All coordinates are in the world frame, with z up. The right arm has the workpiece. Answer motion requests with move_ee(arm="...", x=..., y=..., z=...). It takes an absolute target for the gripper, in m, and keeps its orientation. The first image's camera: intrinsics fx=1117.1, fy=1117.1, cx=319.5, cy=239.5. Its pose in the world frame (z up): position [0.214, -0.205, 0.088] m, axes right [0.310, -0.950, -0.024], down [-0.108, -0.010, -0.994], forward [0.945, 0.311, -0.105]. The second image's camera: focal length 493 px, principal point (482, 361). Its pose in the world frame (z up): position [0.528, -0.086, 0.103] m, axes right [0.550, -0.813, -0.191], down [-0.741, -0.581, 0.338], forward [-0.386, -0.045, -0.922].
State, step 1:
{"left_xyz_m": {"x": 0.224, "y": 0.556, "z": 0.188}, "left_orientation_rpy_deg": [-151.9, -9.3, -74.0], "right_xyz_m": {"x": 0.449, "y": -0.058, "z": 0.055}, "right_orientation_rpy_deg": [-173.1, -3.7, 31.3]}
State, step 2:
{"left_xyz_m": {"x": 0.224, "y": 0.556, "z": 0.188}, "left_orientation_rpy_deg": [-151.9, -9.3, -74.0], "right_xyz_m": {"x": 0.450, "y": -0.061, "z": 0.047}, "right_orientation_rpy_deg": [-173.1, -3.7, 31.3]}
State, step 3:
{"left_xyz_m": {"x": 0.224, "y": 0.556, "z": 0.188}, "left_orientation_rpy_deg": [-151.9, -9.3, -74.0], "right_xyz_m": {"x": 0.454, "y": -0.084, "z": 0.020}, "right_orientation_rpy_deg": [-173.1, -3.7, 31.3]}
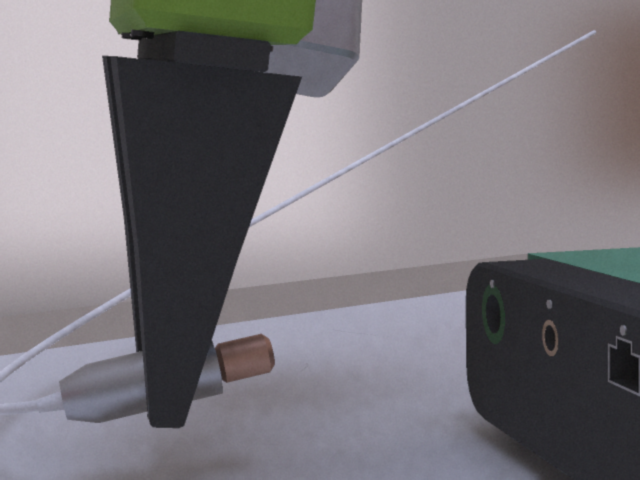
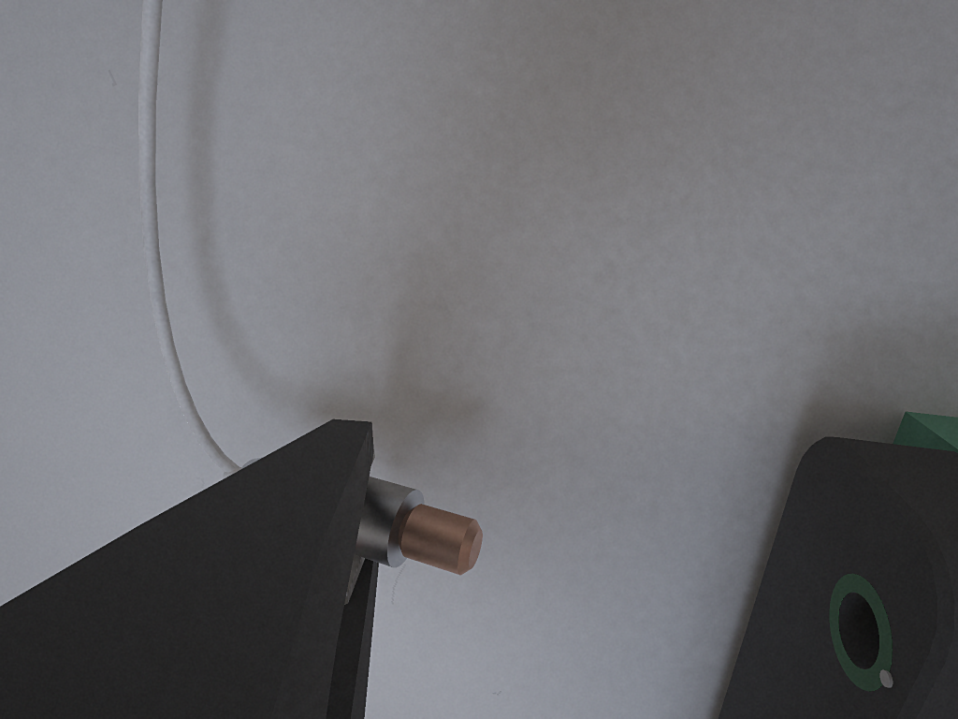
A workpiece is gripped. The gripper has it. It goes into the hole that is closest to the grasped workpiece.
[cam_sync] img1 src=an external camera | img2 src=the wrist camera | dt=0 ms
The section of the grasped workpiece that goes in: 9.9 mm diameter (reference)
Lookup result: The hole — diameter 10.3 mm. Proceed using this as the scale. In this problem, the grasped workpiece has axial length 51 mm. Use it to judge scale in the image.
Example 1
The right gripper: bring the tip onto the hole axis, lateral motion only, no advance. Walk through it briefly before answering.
Now at {"x": 0.454, "y": -0.084, "z": 0.020}
Move by {"x": 0.002, "y": 0.001, "z": 0.005}
x: 0.454 + 0.002 = 0.456
y: -0.084 + 0.001 = -0.083
z: 0.020 + 0.005 = 0.025
So: move_ee(arm="right", x=0.456, y=-0.083, z=0.025)
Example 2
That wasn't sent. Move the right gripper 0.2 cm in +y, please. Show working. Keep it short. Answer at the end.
Now at {"x": 0.454, "y": -0.084, "z": 0.020}
Move by {"x": 0.000, "y": 0.002, "z": 0.000}
x: 0.454 + 0.000 = 0.454
y: -0.084 + 0.002 = -0.082
z: 0.020 + 0.000 = 0.020
So: move_ee(arm="right", x=0.454, y=-0.082, z=0.020)
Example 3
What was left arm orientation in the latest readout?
[-151.9, -9.3, -74.0]
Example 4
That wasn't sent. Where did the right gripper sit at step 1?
{"x": 0.449, "y": -0.058, "z": 0.055}
